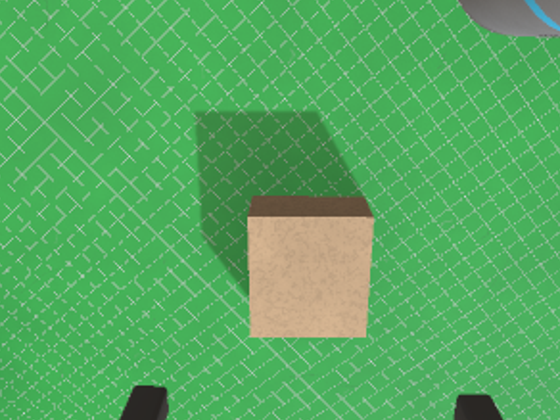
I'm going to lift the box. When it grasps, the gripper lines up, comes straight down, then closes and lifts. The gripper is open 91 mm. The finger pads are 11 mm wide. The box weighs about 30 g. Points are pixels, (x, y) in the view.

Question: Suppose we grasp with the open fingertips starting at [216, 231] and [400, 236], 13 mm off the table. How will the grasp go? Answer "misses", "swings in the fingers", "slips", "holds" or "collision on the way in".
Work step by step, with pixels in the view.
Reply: Way in: clear.
The fingers overlap it by 20 mm from their tips.
Width at the pads: 56 mm
Once gripped, the pads press on it head-on.
Weight: about 30 g
Center of mass: [308, 265], 16 mm horizontally from the middle of where it's gripped
The pads can hold that.
Answer: holds
